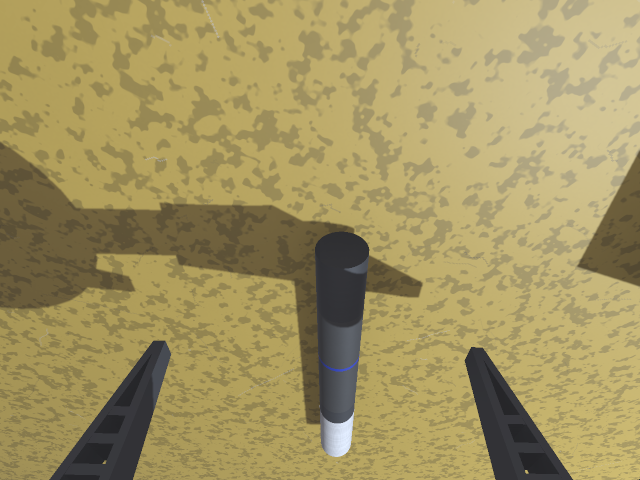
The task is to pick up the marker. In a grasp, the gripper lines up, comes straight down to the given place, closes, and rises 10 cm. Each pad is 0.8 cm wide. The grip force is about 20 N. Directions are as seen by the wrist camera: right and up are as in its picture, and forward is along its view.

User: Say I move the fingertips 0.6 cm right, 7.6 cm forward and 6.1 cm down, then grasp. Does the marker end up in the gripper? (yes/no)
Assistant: yes

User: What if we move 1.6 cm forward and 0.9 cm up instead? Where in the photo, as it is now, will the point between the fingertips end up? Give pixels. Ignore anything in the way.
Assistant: (318, 314)

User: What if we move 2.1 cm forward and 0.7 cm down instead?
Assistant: (318, 352)
